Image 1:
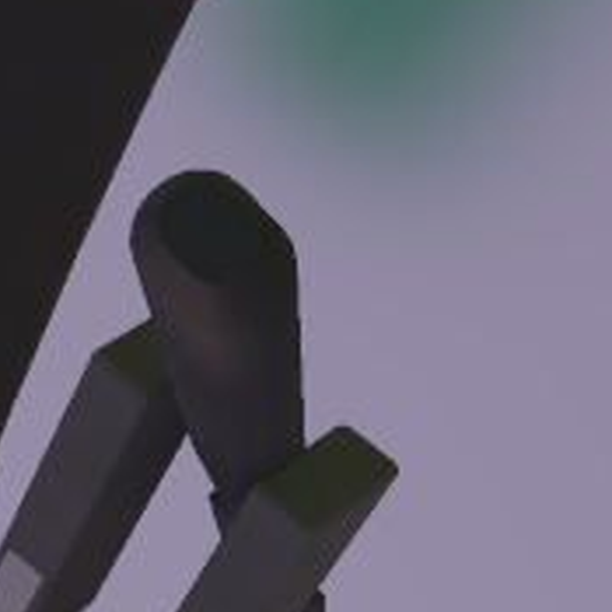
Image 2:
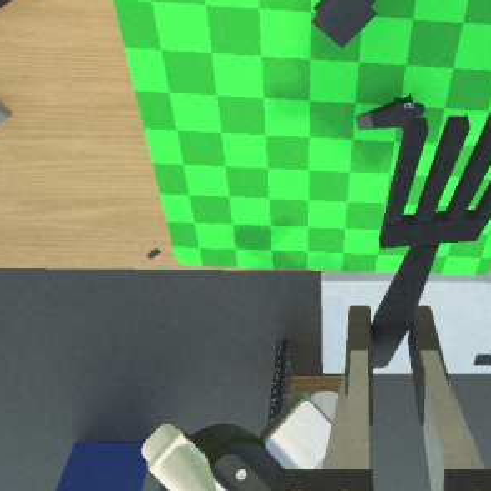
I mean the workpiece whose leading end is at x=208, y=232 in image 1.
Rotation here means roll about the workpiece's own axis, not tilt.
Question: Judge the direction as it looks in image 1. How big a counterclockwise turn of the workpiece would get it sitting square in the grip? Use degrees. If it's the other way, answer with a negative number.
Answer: 6
